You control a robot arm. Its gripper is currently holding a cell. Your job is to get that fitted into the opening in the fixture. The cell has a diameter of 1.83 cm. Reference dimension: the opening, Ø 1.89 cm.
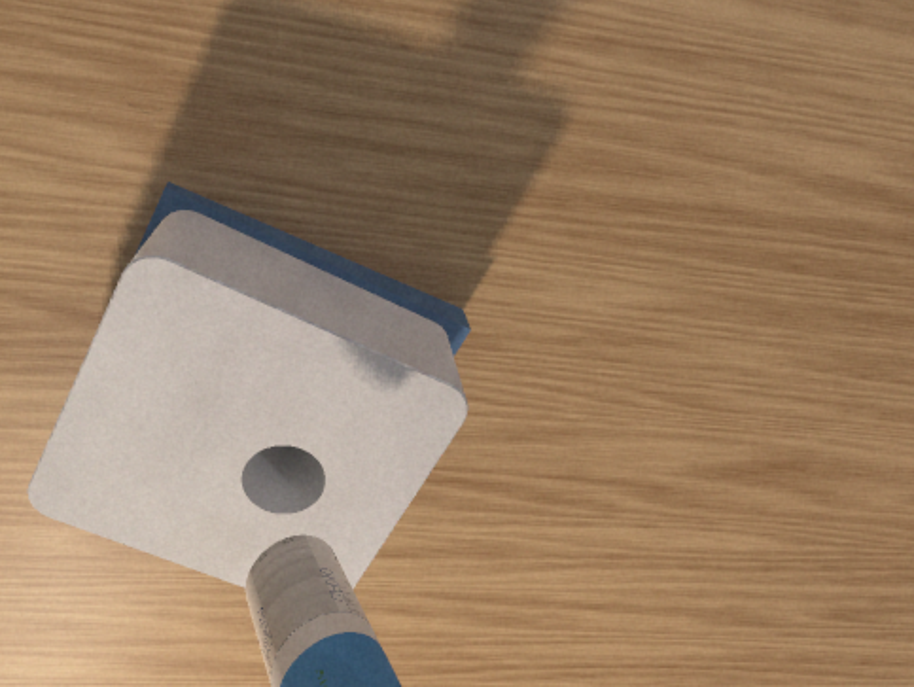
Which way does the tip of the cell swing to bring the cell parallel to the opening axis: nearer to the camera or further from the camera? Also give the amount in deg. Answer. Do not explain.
11° nearer
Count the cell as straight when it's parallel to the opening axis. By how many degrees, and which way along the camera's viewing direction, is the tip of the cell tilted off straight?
11° away from the camera
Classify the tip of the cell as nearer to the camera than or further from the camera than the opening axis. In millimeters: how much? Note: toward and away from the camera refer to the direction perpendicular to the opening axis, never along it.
2.4 mm further
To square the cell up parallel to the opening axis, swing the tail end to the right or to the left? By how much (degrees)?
18° left
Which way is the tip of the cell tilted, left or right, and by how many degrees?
Left, 18 degrees
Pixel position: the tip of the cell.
(292, 577)
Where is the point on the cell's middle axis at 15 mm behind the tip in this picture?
(314, 634)
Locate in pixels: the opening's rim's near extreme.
(287, 445)
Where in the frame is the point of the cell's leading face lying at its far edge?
(290, 619)
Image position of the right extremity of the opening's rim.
(325, 483)
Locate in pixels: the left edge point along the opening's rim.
(241, 477)
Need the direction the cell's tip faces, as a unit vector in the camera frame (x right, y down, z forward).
[-0.36, -0.17, 0.92]
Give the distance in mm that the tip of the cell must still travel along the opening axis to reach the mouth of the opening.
24.0 mm
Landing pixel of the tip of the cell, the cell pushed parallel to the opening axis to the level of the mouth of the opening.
(299, 490)
